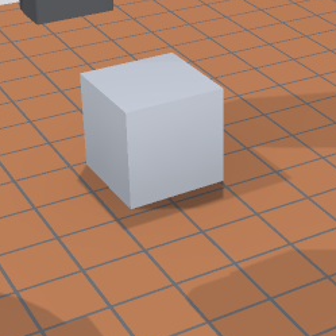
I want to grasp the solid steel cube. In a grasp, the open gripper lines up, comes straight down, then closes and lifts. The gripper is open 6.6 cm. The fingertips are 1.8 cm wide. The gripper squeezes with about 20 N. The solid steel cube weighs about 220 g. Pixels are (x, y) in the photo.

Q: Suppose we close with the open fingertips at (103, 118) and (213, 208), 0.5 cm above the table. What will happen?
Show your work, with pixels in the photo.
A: Way in: clear.
The fingers overlap it by 2.5 cm from their tips.
Width at the pads: 3.0 cm
Once gripped, the pads press on it head-on.
Weight: about 220 g
Center of mass: (152, 127), 0.1 cm horizontally from the middle of where it's gripped
The pads can hold that.
Answer: It's held firmly, and lifts cleanly.
